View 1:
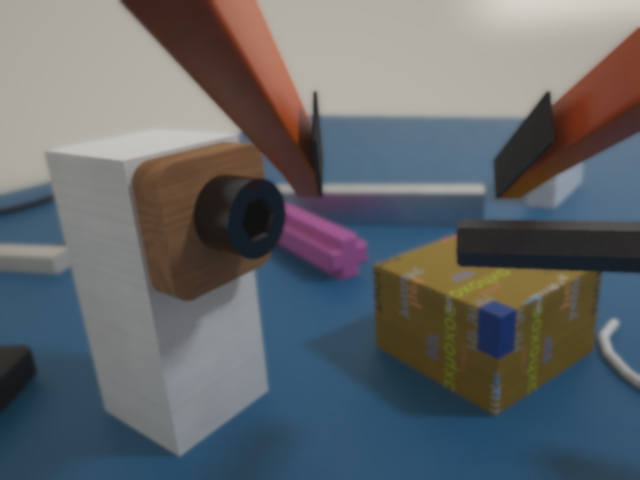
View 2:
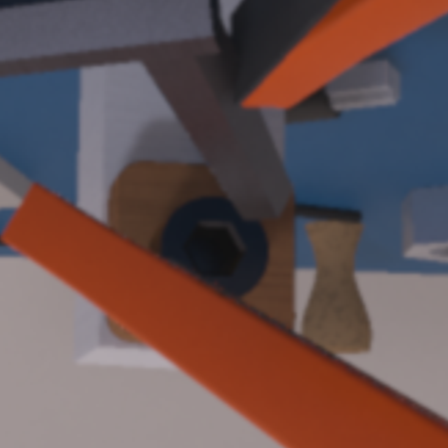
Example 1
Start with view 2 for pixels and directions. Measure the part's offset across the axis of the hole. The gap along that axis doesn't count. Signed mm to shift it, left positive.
-5 mm
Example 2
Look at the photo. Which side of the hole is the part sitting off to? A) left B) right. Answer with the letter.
A
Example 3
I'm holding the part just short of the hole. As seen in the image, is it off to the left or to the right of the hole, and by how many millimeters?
To the left, 5 mm
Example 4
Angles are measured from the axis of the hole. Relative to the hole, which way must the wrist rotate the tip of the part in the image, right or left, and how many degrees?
Left, 22 degrees
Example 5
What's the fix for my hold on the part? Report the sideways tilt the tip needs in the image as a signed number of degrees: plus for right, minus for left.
-22°
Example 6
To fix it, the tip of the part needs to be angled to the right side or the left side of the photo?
It needs to be angled to the left side.
